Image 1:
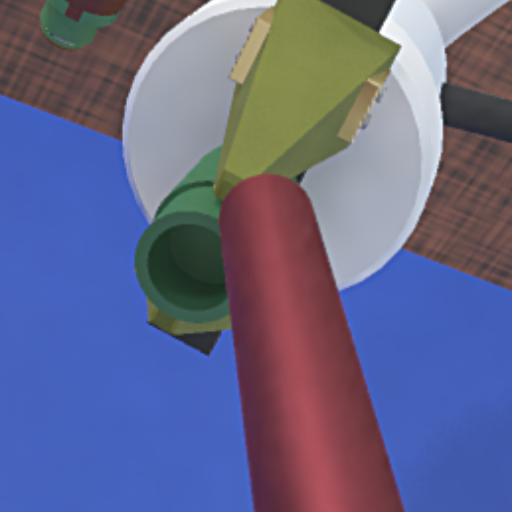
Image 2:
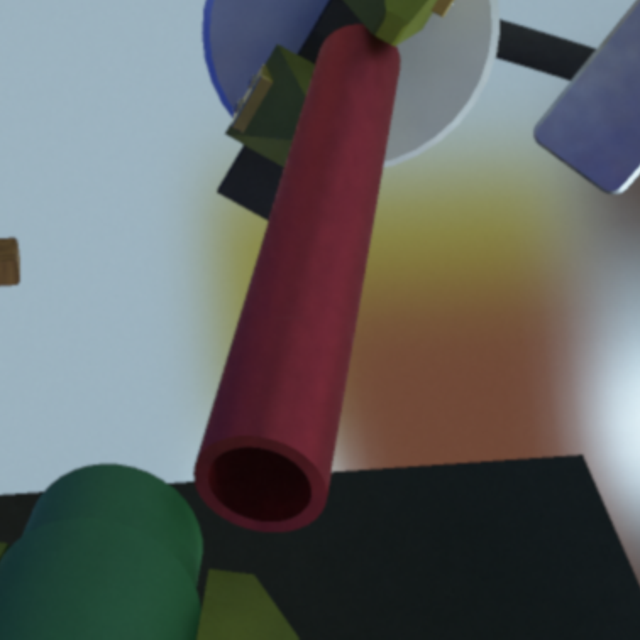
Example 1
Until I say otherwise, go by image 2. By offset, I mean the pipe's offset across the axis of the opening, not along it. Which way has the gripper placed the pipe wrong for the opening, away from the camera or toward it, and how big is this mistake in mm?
Toward the camera, 11.3 mm.
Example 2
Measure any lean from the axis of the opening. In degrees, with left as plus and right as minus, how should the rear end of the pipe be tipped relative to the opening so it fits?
+4°
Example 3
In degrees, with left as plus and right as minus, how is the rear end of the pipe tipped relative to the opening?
-4°
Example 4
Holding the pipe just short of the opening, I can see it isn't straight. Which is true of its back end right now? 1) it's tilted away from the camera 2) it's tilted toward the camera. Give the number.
2
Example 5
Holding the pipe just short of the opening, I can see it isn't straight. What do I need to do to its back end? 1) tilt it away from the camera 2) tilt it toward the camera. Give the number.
1
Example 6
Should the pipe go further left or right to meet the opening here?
left
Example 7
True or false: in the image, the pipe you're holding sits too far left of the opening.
False
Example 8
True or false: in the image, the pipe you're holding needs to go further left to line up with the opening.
True
